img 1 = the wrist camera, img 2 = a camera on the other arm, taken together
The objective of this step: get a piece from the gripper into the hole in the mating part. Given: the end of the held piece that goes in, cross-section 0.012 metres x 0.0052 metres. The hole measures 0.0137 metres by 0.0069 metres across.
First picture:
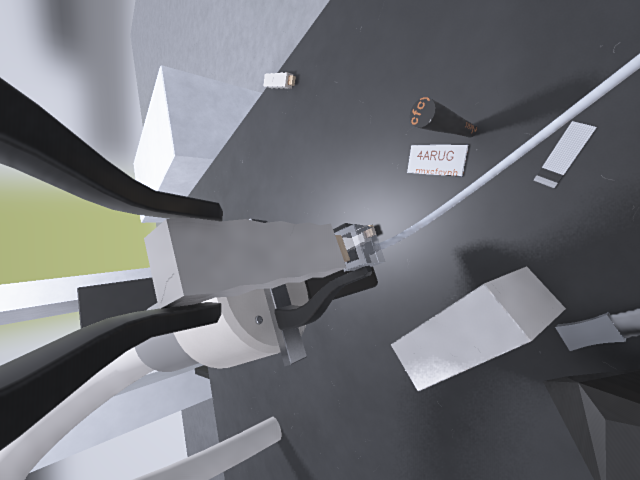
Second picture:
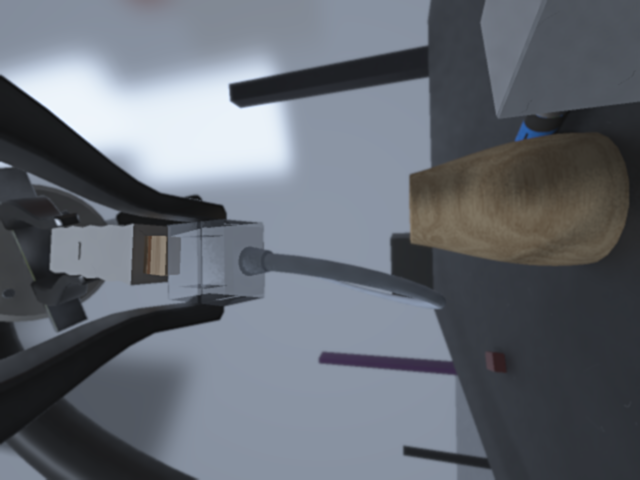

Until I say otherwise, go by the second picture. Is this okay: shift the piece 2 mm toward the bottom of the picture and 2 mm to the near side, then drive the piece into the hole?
No. Swing the piece's rear end 2.8° toward the bottom of the picture, pivoting on its tip. Then make that move, and guide it straight in.

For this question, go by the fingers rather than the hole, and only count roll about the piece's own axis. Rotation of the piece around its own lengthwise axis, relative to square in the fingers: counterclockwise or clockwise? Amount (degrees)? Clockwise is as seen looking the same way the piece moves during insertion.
Counterclockwise, 19.1°

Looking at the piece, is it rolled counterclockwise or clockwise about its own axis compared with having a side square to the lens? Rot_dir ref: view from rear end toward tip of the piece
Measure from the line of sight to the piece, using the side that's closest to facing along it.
Clockwise
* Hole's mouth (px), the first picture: (348, 247)
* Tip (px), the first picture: (341, 249)
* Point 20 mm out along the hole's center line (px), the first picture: (325, 247)
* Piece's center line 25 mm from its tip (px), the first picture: (307, 252)
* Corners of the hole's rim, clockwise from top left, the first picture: (339, 237), (350, 231), (359, 258), (347, 263)
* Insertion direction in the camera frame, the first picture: [0.58, 0.03, 0.82]
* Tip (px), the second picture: (173, 255)
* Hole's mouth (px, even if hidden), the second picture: (189, 261)
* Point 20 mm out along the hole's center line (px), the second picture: (150, 261)
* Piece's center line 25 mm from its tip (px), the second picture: (131, 253)
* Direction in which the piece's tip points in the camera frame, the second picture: [0.86, 0.01, -0.51]
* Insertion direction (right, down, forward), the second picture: [0.85, -0.04, -0.52]
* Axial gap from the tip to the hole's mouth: 11 mm
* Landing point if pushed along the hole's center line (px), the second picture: (194, 255)
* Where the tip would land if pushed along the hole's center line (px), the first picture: (352, 249)

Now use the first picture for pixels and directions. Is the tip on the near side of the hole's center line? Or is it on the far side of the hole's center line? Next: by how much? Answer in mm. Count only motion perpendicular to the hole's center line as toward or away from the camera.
Near side, 2 mm
